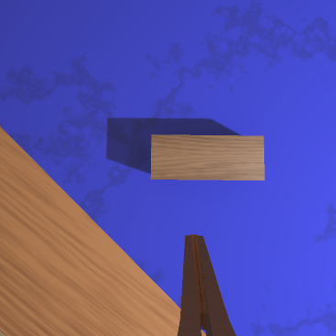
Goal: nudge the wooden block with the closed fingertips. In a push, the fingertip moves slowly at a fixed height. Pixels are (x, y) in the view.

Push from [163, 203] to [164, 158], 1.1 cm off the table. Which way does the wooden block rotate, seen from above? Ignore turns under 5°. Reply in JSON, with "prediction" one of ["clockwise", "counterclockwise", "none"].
{"prediction": "clockwise"}
